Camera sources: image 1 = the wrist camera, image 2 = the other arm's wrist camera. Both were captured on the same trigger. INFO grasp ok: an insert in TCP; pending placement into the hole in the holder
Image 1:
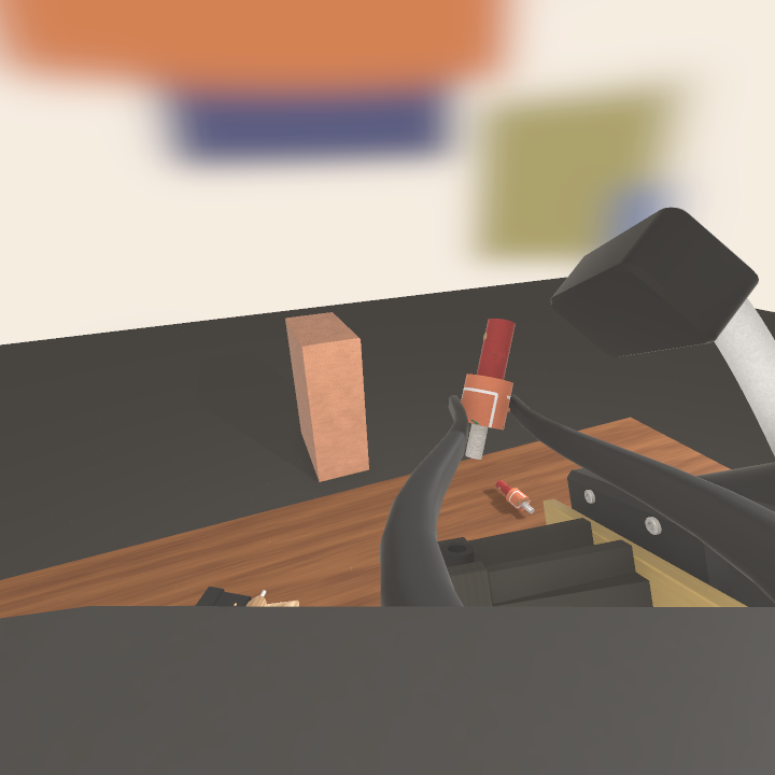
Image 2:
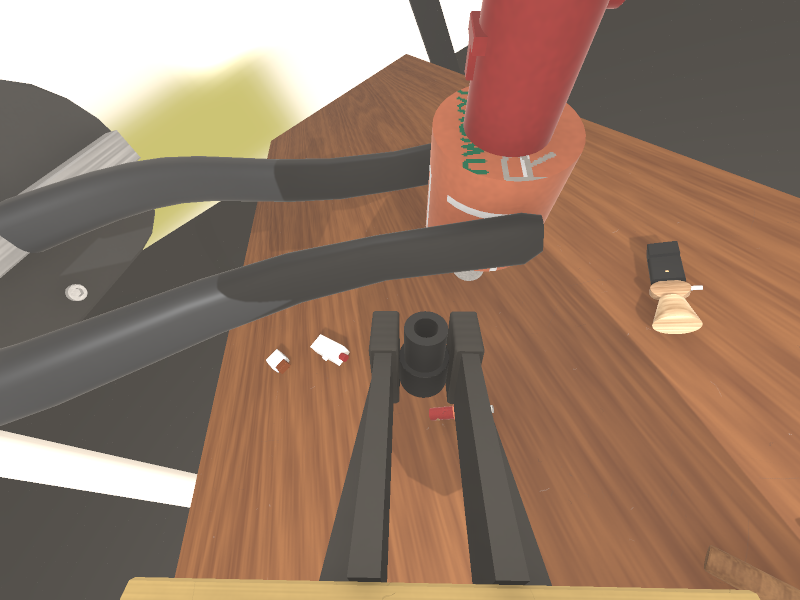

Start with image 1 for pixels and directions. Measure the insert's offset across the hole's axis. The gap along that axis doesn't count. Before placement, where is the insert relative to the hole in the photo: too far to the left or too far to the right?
It's too far to the right.

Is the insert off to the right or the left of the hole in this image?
The right

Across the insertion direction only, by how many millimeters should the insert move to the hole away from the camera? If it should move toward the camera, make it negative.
-7.7 mm

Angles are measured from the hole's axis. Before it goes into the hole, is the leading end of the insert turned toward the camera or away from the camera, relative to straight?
toward

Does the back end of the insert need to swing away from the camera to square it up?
No

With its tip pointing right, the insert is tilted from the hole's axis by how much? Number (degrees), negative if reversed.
-15

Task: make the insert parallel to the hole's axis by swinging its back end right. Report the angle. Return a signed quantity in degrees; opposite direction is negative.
-15

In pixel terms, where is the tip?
[473, 457]

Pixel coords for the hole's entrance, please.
[457, 548]

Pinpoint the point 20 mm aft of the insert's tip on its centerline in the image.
[485, 399]

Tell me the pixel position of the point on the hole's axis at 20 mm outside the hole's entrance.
[453, 487]

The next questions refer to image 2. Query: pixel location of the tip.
[467, 268]

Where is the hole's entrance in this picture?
[426, 327]

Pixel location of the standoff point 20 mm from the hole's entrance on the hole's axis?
[430, 268]

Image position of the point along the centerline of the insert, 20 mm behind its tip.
[492, 180]

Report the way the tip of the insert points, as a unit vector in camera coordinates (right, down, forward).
[0.02, 0.45, 0.89]

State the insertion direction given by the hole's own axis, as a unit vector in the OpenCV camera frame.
[0.01, 0.68, 0.73]

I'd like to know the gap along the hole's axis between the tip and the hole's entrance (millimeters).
28.0 mm

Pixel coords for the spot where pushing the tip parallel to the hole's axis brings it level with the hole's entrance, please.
[452, 356]

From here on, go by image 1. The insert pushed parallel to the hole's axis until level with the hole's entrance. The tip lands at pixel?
[478, 539]

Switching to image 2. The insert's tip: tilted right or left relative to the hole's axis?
left

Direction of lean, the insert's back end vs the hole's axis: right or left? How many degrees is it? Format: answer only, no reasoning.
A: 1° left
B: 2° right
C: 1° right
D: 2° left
B
